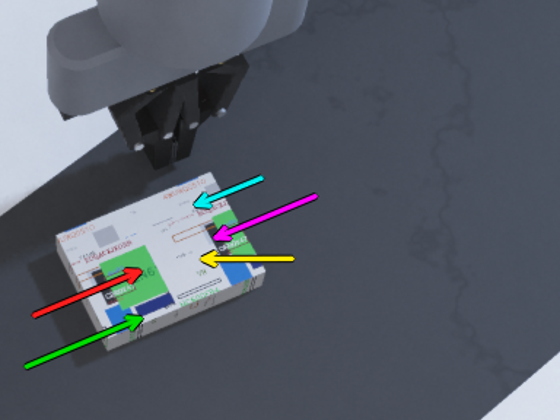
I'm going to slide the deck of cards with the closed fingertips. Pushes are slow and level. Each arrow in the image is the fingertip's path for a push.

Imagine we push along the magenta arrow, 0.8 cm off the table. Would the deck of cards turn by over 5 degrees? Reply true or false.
false

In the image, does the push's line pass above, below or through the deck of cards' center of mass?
Through it

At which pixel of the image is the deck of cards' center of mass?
(159, 260)

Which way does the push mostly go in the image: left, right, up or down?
left
